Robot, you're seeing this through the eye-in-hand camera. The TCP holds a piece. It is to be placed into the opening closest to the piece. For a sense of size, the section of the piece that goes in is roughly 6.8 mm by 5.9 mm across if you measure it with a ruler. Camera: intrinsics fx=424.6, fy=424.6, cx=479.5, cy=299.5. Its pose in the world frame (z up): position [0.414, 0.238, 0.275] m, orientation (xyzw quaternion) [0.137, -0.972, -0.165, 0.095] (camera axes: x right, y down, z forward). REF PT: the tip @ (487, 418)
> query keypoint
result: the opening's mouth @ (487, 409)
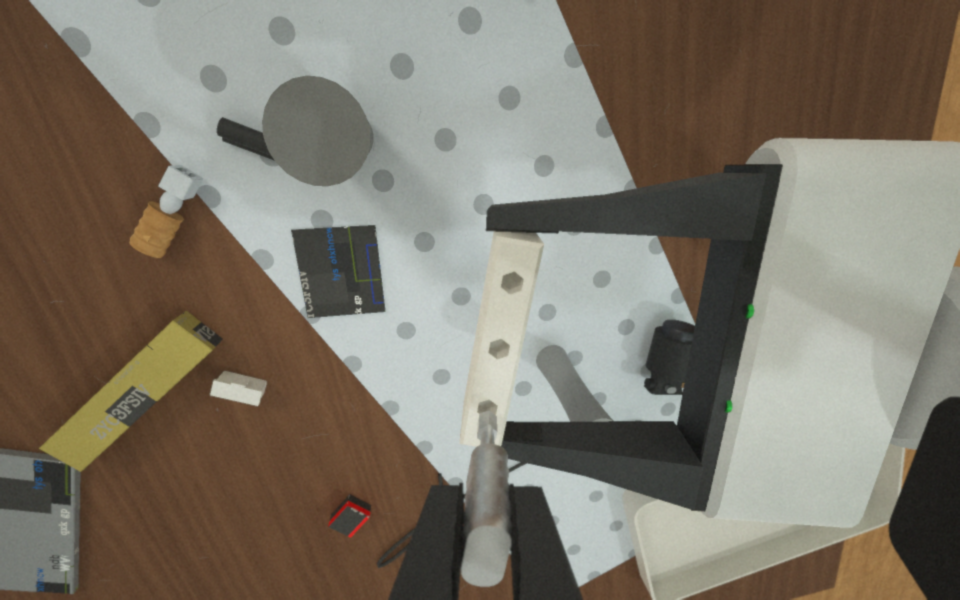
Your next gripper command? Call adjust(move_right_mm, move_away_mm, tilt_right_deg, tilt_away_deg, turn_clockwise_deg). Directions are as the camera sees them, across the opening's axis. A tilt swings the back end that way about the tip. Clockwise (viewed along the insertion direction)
adjust(0.0, 0.0, 0, 1, 0)
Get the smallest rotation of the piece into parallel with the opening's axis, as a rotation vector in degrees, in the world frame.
[0, 0, 0]
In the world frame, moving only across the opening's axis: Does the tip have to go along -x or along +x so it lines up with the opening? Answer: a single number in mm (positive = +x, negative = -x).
0
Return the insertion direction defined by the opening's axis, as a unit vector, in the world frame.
[-0.16, 0.00, -0.99]
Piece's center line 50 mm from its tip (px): (485, 546)
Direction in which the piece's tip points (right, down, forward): [0.02, -0.29, 0.96]
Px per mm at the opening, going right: 2.9
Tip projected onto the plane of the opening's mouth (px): (487, 409)
